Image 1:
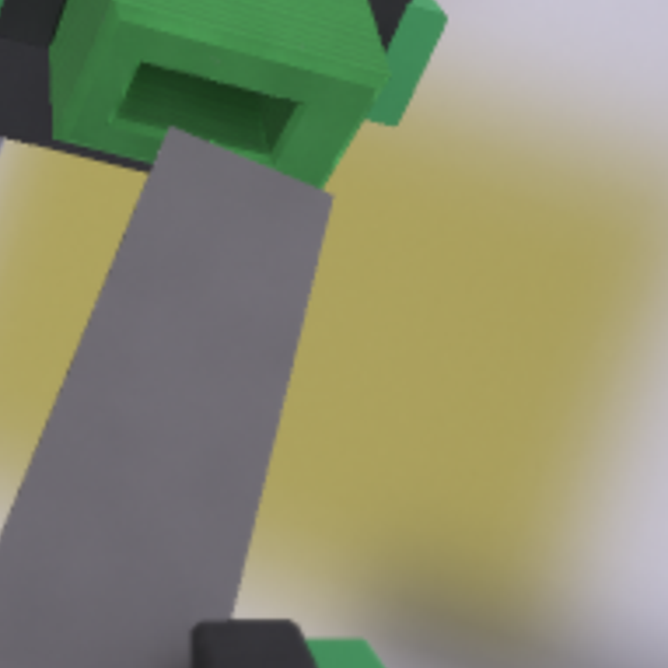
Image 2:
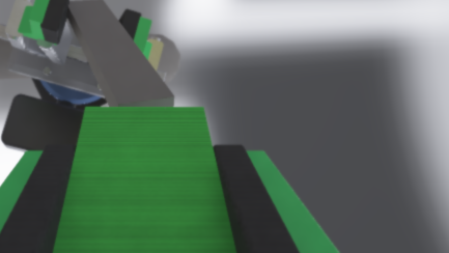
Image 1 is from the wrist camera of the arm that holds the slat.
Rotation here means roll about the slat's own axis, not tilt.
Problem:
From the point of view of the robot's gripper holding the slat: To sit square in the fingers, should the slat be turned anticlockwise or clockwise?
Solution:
anticlockwise
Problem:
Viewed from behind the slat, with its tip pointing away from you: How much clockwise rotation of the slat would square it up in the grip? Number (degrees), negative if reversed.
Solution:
-17
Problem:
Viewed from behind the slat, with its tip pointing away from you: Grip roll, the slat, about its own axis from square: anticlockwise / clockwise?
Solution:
clockwise
